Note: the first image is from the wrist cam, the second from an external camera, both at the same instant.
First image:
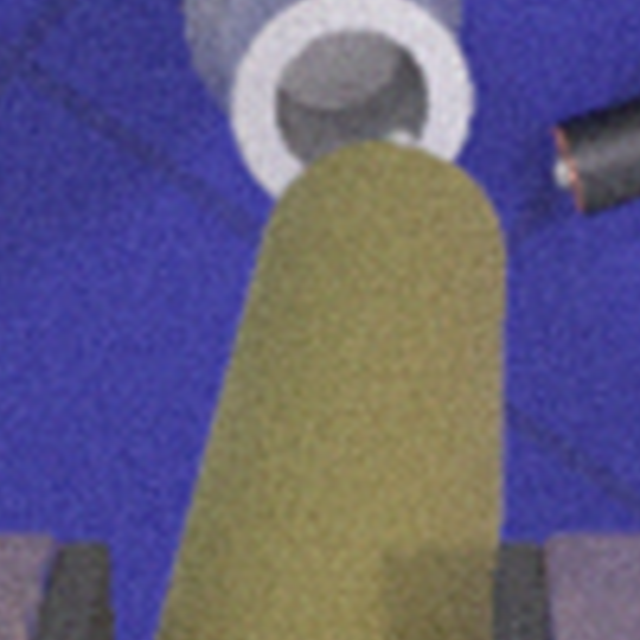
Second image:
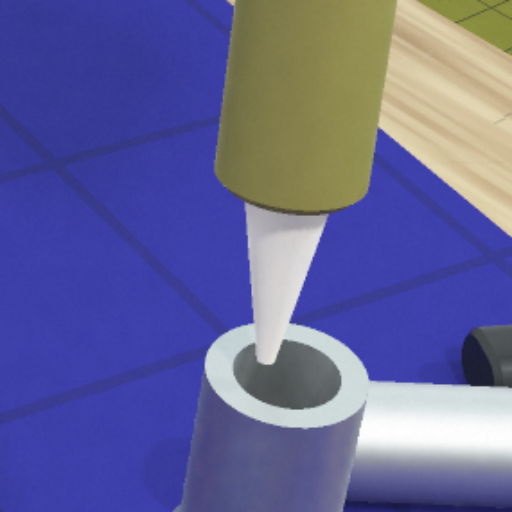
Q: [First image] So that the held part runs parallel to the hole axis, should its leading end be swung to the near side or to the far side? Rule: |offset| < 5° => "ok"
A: ok
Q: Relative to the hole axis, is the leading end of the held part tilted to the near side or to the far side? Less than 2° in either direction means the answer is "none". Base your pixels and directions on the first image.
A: none
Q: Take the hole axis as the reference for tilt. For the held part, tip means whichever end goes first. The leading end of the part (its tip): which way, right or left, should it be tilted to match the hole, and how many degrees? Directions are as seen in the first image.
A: Left, 9°
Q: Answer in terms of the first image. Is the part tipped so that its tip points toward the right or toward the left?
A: Its tip points toward the right.
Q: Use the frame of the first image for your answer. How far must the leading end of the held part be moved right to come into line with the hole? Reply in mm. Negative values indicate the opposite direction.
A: -2.3
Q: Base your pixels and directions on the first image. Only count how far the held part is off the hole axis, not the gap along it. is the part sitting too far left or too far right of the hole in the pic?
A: too far right
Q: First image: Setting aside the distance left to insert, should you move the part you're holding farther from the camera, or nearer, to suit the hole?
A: Nearer
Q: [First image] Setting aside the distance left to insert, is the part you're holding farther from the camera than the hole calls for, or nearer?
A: Farther
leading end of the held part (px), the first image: [399, 142]
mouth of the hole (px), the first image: [352, 104]
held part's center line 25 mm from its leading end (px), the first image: [379, 285]
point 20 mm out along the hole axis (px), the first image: [378, 188]
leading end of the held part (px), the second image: [265, 360]
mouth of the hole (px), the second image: [287, 373]
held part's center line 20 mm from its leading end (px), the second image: [290, 182]
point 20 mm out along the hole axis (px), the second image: [317, 216]
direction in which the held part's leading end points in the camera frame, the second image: [-0.09, 0.90, 0.42]
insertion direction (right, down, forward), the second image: [-0.10, 0.82, 0.56]
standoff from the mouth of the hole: 3.3 mm
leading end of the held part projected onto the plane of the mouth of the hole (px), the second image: [261, 385]
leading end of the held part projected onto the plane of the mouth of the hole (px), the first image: [394, 129]
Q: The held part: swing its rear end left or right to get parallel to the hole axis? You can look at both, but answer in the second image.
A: right
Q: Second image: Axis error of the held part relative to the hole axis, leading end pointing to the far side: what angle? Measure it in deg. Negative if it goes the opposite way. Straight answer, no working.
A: -9
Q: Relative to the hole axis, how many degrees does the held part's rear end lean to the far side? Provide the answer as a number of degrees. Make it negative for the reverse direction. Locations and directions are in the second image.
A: 9
